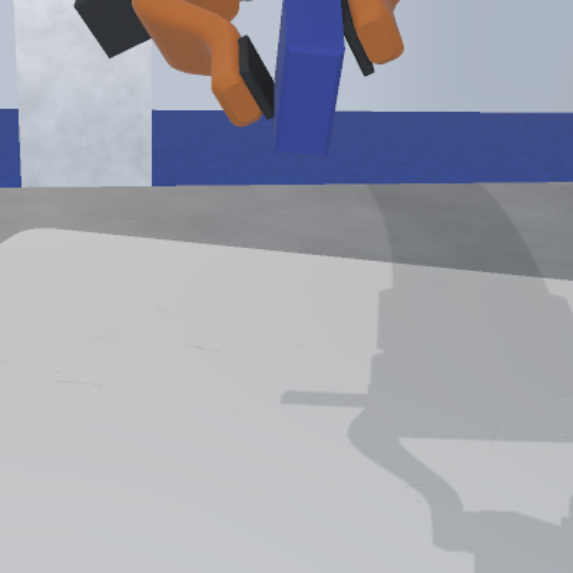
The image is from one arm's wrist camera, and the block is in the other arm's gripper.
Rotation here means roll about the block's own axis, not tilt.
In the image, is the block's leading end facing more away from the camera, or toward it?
Toward
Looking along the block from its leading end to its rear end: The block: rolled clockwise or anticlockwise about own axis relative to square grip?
Clockwise
